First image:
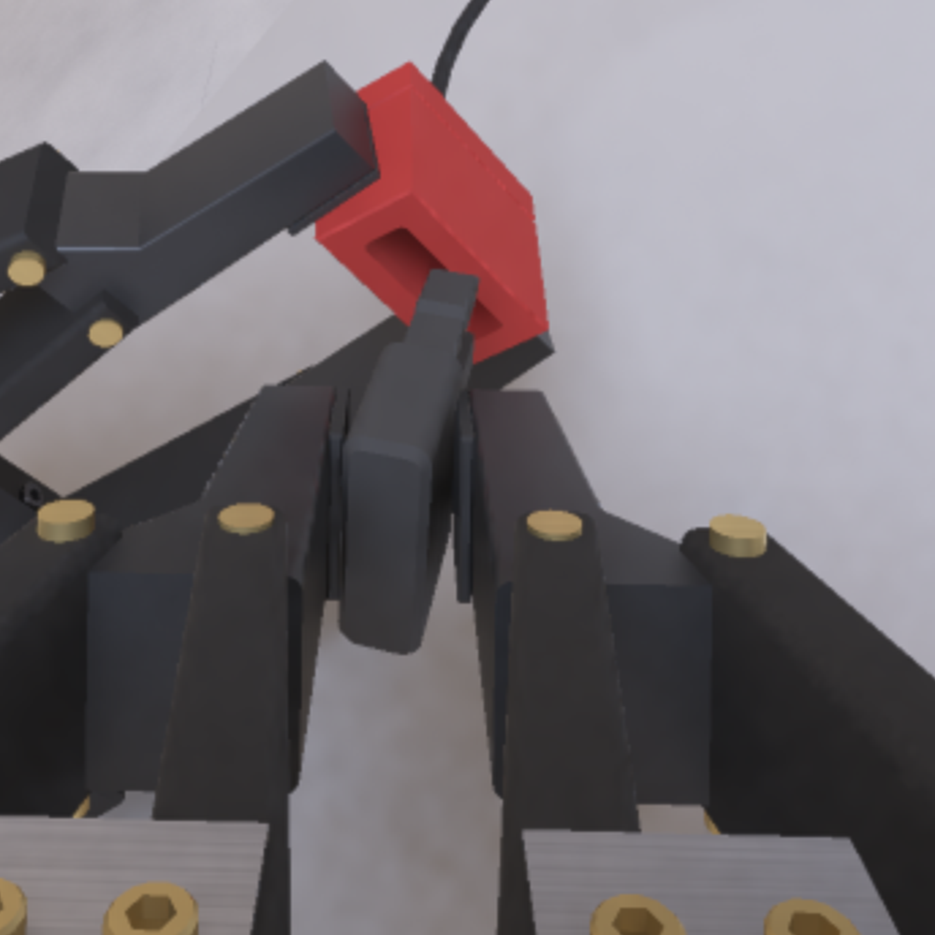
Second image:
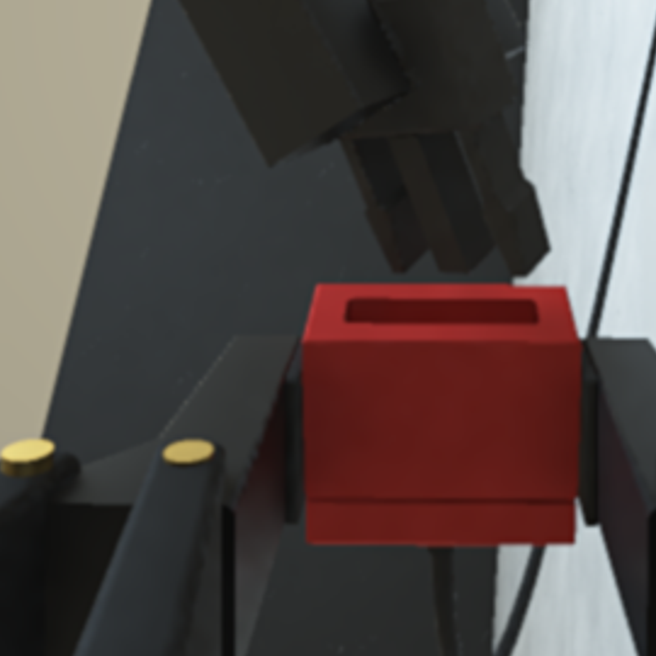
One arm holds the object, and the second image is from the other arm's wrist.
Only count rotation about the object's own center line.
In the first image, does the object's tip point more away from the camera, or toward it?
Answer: Away
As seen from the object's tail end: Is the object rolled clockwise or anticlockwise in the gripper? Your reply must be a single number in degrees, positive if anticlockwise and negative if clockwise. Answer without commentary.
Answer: -1.5
